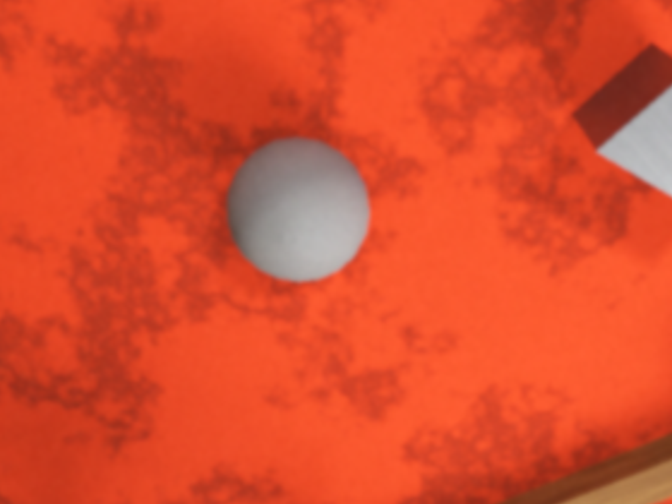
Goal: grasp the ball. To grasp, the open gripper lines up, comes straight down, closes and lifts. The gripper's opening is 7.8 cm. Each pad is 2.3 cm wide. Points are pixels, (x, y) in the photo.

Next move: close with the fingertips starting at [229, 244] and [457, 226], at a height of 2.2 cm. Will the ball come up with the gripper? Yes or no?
Yes
